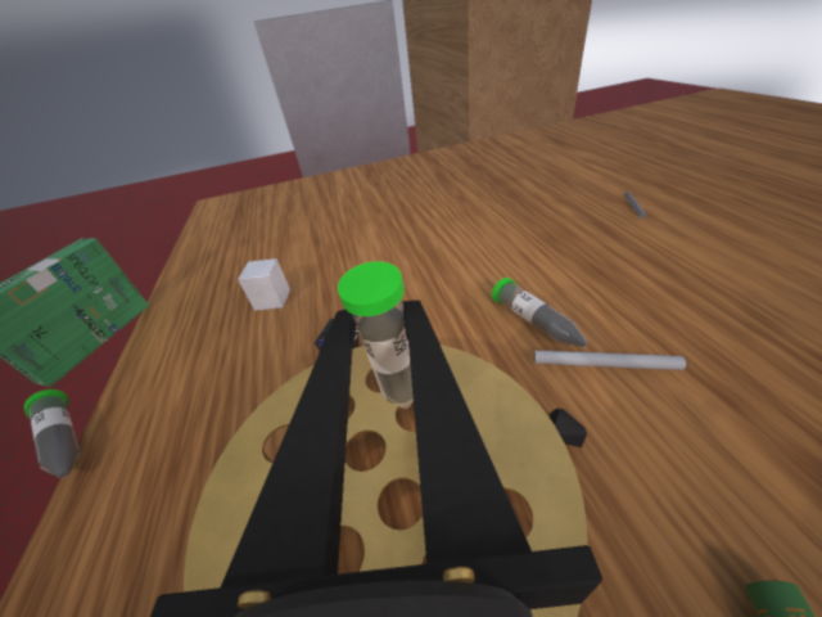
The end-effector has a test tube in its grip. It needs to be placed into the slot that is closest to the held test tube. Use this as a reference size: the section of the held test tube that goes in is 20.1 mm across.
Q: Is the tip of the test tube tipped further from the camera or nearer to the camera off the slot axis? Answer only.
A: Further
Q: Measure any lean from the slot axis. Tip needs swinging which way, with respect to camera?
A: Toward the camera.
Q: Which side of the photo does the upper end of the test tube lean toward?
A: The left.
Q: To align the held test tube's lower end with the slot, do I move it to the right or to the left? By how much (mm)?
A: Right, 4.0 mm
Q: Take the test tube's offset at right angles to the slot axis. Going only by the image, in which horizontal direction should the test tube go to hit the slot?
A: Rightward
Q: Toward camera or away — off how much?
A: 3.0 mm toward the camera.
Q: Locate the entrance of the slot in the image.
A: [415, 413]
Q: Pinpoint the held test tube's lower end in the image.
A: [405, 404]
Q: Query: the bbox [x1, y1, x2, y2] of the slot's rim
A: [395, 396, 435, 431]
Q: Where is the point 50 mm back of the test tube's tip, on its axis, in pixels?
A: [388, 346]
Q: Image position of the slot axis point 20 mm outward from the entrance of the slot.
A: [410, 392]
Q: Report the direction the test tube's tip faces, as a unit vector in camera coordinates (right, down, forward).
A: [0.14, 0.70, 0.70]
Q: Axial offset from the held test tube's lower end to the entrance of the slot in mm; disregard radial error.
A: 14.7 mm
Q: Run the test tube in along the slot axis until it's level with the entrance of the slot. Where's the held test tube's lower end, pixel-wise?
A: [409, 419]
